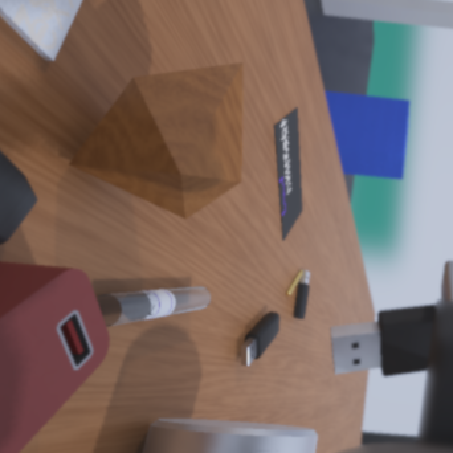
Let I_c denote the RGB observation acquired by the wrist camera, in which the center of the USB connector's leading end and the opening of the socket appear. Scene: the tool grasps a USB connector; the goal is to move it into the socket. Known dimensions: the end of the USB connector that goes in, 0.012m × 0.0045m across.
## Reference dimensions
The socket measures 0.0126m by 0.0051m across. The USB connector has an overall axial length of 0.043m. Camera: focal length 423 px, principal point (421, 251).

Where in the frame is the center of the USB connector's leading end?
(332, 350)

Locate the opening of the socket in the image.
(75, 340)

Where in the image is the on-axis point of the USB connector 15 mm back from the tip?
(391, 342)

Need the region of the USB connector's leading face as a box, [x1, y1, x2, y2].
[329, 326, 334, 374]

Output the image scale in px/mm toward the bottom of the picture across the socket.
4.5

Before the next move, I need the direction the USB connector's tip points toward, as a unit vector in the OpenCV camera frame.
[-0.98, 0.09, -0.20]

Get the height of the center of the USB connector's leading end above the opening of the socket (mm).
59.1

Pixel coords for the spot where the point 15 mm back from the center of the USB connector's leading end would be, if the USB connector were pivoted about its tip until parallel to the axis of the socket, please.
(392, 356)

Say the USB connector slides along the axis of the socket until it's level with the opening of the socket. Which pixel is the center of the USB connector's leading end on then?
(90, 329)

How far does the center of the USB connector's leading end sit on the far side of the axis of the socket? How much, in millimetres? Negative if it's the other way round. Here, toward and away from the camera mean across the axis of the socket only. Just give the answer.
3.8

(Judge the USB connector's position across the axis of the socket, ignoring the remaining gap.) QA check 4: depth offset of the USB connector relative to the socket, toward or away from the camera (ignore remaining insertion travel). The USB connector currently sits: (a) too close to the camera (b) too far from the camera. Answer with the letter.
b

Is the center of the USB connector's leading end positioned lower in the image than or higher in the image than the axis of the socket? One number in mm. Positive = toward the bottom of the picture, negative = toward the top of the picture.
-2.8

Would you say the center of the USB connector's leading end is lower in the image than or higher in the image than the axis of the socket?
Higher

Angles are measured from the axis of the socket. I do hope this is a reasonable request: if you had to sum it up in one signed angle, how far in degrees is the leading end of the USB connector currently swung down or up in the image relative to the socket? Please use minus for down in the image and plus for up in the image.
-12.6°

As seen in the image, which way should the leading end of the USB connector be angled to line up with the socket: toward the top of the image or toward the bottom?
top

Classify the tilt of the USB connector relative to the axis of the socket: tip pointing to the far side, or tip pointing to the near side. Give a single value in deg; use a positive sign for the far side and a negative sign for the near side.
-6.6

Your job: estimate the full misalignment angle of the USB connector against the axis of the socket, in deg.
14.2
